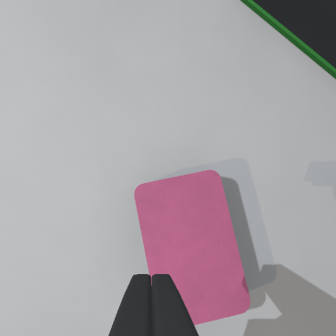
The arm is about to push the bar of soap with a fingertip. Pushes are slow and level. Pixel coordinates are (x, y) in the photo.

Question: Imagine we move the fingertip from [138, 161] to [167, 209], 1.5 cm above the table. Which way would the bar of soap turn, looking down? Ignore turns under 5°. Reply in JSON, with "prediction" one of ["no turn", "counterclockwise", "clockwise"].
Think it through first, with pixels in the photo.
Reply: In the photo, it goes mostly down.
The center of mass is at [187, 243].
The push's line passes through the center of mass.
Pushing down, through the center of mass, slides it with almost no turn.
Answer: {"prediction": "no turn"}
